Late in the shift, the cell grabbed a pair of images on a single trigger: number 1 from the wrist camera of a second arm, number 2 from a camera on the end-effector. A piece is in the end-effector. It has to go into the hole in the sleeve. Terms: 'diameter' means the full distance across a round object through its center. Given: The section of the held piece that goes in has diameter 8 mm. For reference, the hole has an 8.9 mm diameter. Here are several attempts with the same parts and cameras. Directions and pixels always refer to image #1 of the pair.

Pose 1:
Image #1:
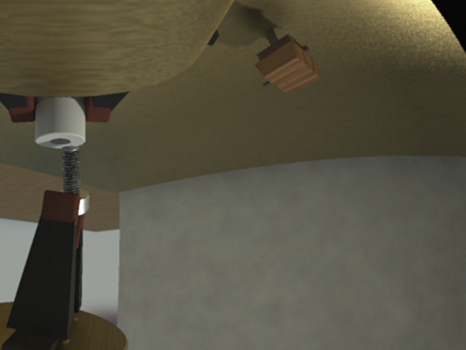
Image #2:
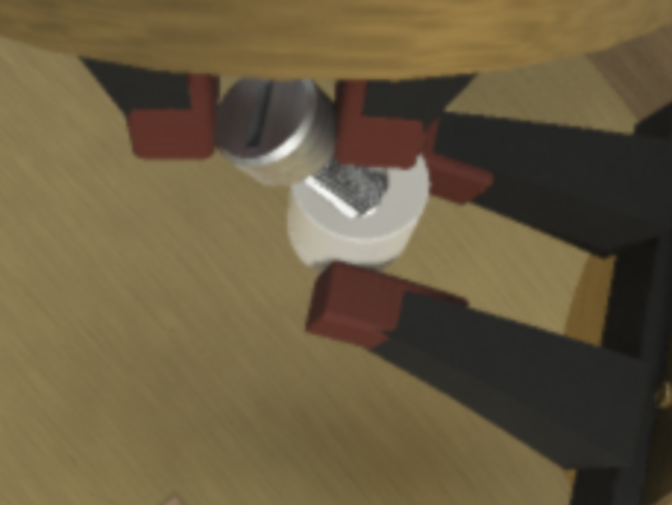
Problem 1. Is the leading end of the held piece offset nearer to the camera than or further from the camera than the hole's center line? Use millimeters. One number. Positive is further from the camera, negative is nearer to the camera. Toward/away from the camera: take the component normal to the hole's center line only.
-0.5
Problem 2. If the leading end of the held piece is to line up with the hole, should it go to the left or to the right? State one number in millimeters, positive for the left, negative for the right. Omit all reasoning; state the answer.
+4.2
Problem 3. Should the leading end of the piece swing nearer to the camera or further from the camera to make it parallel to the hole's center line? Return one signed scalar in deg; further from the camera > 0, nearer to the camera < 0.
+31
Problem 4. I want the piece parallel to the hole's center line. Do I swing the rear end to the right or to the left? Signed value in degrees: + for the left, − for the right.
+2
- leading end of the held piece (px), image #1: (70,147)
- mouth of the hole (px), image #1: (60,141)

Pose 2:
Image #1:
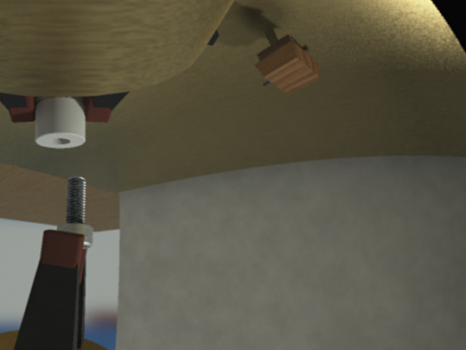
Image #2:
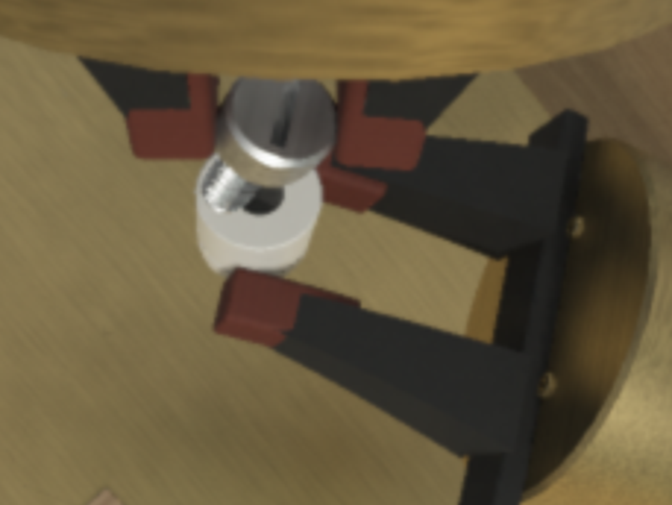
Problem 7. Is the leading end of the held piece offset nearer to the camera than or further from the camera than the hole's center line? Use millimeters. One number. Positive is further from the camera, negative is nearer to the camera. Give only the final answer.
+4.8
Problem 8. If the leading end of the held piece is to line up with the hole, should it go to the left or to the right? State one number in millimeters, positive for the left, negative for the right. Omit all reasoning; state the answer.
+7.0
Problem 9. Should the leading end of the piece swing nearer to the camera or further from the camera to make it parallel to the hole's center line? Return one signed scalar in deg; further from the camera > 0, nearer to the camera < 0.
-13
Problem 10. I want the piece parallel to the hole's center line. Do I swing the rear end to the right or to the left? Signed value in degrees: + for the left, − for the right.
-2
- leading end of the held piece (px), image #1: (76,179)
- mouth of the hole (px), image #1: (60,141)
